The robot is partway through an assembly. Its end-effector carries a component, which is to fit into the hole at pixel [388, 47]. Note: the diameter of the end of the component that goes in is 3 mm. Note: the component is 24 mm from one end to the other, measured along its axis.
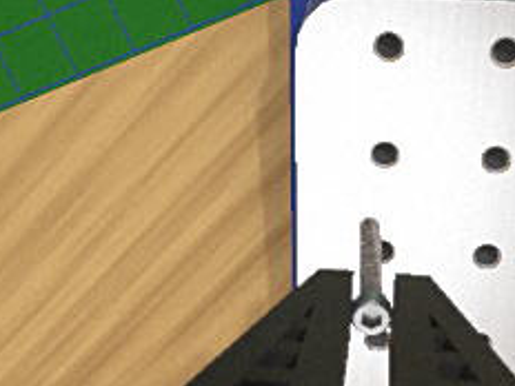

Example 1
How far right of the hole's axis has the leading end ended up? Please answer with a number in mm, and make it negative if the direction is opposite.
-0.7

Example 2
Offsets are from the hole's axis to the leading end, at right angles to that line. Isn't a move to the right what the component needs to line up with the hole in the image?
Yes

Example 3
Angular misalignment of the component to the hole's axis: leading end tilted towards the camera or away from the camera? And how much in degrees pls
Away, 1 degree

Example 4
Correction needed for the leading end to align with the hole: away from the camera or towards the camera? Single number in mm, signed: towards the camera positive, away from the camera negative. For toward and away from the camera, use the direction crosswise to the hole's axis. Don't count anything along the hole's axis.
9.4

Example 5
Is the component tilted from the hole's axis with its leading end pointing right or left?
Left

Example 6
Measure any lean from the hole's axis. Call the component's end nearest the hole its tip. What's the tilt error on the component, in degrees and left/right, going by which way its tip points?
3° left
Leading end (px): (369, 225)
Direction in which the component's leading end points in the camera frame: [-0.04, -0.50, 0.86]
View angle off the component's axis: 27 degrees
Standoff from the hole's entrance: 44.2 mm
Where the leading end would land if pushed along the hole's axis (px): (380, 101)
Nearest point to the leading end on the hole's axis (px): (380, 161)
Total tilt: 3 degrees
